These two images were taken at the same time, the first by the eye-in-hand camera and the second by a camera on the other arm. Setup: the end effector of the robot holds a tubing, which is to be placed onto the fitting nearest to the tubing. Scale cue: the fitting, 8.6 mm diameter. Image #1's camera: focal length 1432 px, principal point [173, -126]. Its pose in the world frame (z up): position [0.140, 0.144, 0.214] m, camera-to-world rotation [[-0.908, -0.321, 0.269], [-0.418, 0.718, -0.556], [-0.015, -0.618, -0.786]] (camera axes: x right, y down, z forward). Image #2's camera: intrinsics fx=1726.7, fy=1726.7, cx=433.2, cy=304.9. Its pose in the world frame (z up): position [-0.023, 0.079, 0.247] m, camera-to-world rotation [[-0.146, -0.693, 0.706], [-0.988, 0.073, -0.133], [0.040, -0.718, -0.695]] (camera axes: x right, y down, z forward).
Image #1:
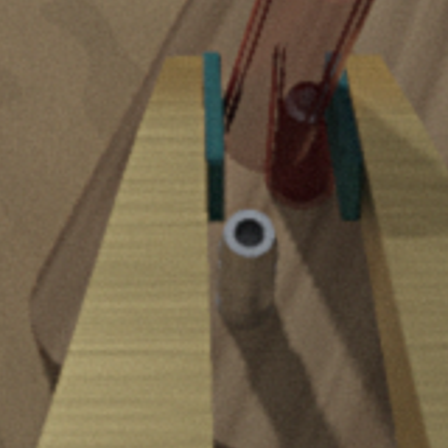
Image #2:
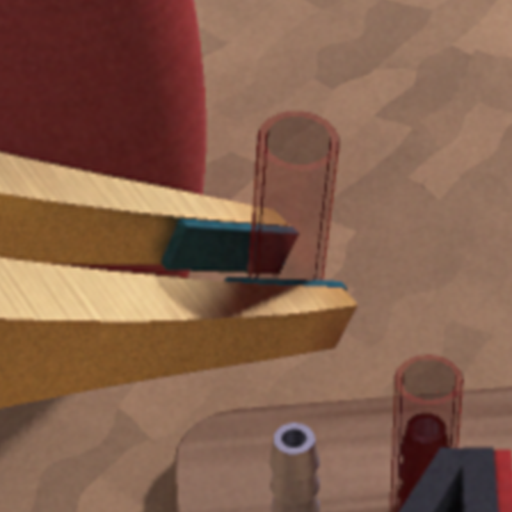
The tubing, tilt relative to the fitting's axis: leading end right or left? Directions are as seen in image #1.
left
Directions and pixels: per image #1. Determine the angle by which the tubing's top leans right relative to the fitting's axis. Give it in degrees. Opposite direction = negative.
+9
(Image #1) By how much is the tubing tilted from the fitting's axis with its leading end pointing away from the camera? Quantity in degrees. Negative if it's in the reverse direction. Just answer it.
-1
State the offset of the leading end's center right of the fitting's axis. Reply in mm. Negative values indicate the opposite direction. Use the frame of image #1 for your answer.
+0.9
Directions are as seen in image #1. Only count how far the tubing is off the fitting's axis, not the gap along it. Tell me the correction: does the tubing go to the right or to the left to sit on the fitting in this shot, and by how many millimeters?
To the left, 0.9 millimeters
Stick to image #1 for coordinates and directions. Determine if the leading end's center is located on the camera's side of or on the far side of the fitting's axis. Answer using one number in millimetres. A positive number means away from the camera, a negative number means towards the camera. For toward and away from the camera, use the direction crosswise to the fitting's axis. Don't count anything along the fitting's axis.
-1.6
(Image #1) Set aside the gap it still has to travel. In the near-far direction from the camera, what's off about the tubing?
It's too near the camera.
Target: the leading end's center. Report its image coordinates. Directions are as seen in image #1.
[263, 130]
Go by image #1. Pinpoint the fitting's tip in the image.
[249, 232]
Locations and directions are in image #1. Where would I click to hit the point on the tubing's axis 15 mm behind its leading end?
[288, 65]
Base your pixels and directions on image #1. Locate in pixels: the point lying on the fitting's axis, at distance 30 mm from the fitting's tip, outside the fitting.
[256, 127]
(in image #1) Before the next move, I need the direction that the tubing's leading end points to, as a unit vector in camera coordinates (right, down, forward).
[-0.14, 0.62, 0.78]
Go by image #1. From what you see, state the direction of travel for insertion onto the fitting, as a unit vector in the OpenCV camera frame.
[0.01, 0.62, 0.79]
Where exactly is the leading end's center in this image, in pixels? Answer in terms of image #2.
[283, 304]
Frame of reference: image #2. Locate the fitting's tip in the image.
[294, 438]
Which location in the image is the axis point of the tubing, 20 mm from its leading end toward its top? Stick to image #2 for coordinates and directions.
[291, 218]
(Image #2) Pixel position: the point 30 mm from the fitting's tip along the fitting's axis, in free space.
[290, 309]
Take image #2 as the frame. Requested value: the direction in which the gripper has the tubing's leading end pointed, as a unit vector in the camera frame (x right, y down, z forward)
[-0.13, 0.62, 0.77]
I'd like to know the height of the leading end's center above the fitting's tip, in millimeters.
32.4
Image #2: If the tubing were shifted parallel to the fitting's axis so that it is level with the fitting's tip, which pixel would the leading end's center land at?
[287, 445]
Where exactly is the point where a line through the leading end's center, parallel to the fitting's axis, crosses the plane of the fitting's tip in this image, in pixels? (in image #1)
[255, 244]
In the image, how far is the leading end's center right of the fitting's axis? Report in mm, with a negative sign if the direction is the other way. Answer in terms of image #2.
-1.2
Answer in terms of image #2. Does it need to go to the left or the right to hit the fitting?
right
